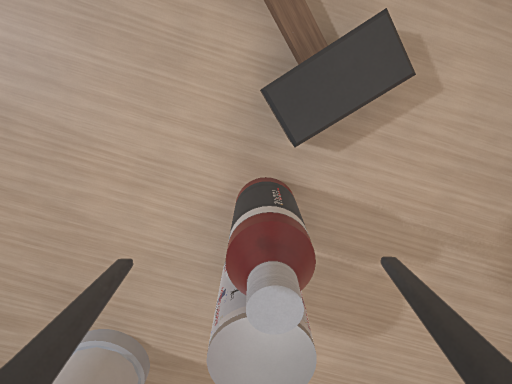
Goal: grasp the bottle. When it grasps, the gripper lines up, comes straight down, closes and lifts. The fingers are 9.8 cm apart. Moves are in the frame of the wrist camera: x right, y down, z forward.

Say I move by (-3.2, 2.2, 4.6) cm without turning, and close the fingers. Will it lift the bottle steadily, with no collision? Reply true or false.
false

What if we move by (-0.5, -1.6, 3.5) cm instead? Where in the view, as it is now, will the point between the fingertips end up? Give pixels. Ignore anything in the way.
(246, 214)

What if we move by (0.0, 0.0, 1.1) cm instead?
(256, 255)

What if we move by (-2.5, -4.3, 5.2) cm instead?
(211, 164)

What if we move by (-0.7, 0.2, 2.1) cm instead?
(241, 256)
